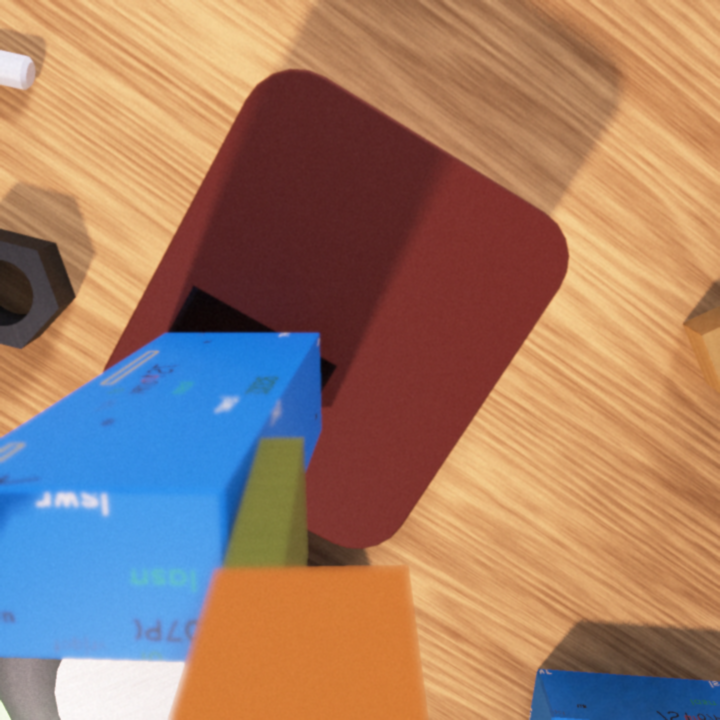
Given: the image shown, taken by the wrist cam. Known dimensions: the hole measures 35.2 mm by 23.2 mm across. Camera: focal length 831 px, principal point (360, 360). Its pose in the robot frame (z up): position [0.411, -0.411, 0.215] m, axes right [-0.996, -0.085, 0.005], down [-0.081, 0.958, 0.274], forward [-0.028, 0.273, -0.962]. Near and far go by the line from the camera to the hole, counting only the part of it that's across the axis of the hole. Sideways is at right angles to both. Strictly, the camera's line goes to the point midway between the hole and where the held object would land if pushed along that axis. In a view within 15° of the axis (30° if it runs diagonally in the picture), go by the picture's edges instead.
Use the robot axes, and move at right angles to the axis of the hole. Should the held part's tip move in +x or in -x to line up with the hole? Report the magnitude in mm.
+x, 1.1 mm
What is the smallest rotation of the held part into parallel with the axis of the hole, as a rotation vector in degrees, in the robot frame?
[-3, -4, 0]
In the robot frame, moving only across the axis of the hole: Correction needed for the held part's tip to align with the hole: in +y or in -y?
-y
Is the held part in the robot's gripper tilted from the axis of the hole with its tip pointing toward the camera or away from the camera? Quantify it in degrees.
away, 1 degree
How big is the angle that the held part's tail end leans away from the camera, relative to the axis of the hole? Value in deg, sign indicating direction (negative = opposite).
-1
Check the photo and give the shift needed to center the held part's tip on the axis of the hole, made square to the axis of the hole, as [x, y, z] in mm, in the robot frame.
[1.1, -1.6, 0.0]
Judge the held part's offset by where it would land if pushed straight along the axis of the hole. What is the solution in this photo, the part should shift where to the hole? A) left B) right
A
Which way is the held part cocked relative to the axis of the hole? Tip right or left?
right
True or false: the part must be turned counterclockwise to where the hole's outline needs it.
False
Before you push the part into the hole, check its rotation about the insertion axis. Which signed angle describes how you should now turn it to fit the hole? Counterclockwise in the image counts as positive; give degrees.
-31°
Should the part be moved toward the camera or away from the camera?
toward the camera
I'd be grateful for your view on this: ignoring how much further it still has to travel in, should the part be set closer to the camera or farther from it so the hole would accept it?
closer
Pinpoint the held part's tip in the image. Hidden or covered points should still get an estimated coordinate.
(244, 380)
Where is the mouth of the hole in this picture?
(240, 370)
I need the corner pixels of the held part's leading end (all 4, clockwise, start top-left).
(169, 335), (316, 335), (318, 425), (174, 424)
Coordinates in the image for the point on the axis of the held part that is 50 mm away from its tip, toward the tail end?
(180, 457)
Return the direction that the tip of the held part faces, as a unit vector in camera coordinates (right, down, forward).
[0.07, -0.22, 0.97]
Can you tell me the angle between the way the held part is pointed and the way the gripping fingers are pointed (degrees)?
5 degrees
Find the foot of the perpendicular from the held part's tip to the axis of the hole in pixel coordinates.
(239, 373)
